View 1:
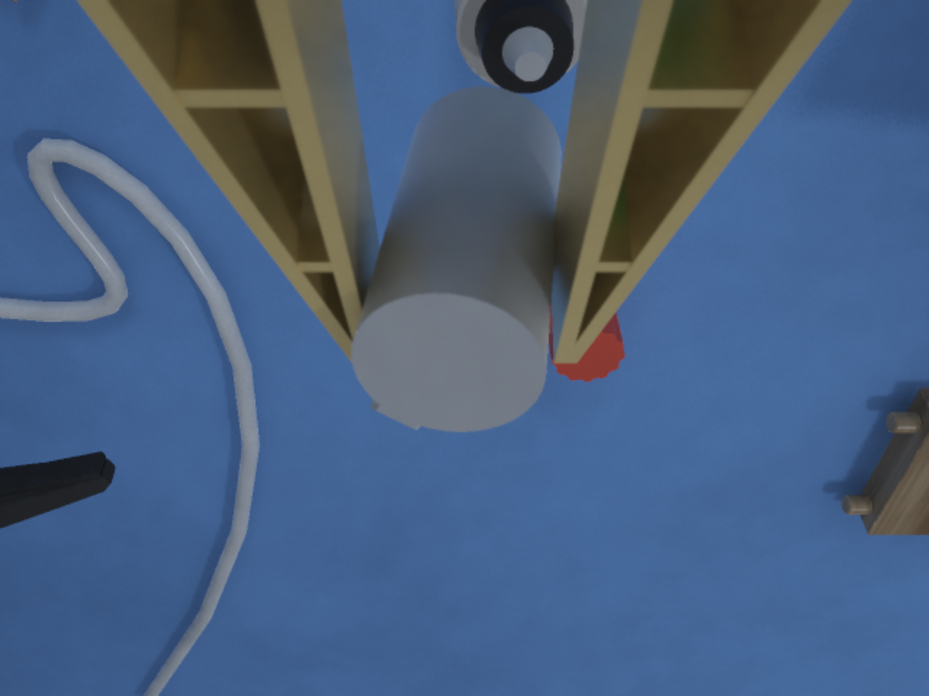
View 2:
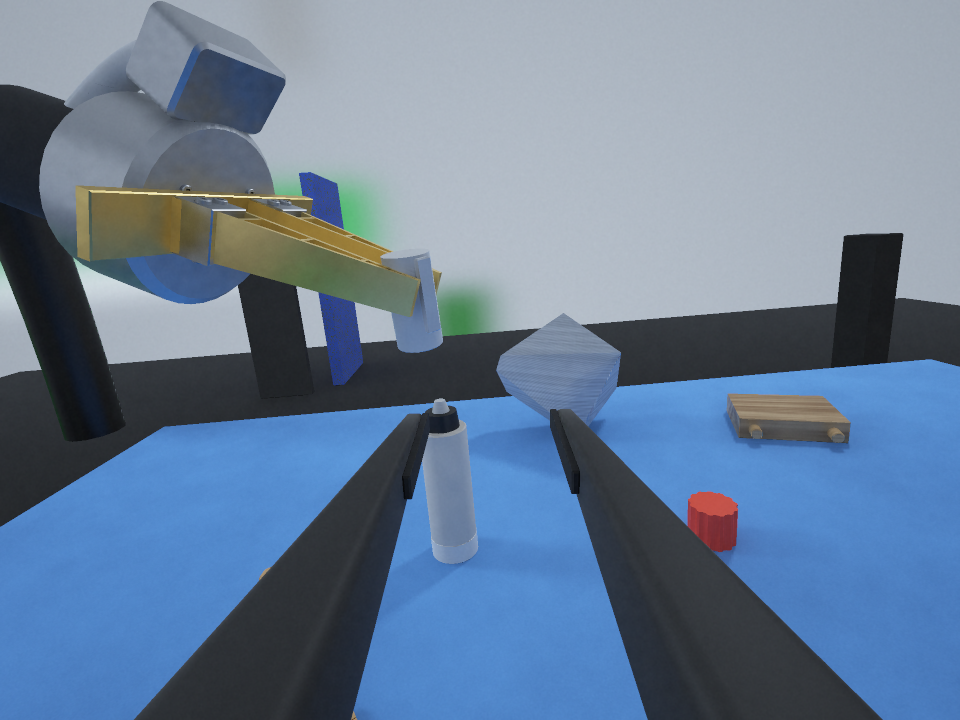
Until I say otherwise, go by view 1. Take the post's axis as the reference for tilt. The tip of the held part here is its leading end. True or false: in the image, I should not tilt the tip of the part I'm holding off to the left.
False
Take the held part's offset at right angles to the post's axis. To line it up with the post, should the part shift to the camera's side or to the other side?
the other side
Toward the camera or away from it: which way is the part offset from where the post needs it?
Toward
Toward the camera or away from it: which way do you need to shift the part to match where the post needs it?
Away
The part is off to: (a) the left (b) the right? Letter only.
a
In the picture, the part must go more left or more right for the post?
More right
